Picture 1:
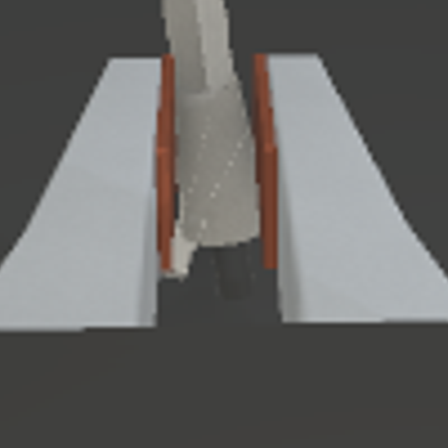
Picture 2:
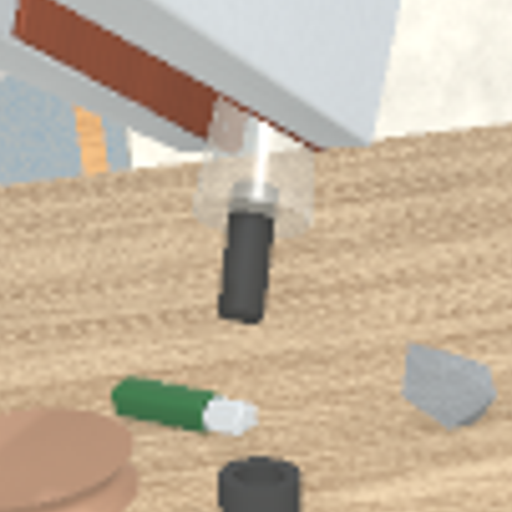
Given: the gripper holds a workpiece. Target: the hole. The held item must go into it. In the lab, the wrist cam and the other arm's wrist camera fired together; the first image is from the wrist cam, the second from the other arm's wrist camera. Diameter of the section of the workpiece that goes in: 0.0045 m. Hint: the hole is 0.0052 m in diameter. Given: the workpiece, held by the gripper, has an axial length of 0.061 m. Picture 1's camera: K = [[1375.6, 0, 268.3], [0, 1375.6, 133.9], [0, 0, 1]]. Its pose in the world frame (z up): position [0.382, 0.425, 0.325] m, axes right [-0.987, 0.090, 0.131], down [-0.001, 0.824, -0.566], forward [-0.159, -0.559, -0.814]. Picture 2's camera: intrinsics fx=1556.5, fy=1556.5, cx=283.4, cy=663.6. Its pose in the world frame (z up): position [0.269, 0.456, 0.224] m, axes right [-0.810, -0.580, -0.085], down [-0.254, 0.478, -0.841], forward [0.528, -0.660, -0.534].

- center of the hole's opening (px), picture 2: (260,473)
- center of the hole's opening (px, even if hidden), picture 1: (232,353)
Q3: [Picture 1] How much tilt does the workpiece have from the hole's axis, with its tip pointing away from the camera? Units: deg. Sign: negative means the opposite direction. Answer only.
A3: -25
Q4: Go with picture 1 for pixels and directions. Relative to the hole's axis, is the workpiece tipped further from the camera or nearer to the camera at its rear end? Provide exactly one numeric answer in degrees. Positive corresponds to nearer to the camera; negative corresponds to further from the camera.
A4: -25
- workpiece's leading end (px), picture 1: (236,292)
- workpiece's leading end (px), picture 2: (240,317)
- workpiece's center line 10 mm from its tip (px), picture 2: (252,214)
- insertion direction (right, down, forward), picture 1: [-0.19, 0.62, 0.76]
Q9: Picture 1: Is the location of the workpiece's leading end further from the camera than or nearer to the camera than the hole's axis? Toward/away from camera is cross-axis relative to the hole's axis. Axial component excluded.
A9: nearer
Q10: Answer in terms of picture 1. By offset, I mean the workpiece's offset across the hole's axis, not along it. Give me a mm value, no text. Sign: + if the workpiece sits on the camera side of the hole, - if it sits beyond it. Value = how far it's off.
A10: 1
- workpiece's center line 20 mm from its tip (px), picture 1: (214,146)
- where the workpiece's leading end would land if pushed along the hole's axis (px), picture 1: (216,355)
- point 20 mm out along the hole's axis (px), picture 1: (259,272)
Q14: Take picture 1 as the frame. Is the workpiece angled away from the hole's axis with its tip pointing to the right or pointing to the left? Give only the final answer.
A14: right
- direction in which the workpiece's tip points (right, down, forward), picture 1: [0.12, 0.92, 0.37]
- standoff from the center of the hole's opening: 16 mm
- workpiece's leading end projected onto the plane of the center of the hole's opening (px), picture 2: (241,469)
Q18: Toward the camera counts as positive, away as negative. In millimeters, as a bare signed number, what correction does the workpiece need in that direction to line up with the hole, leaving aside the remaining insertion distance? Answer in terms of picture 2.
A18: 1
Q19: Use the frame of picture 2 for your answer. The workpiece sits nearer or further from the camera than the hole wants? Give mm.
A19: Further, 1 mm.
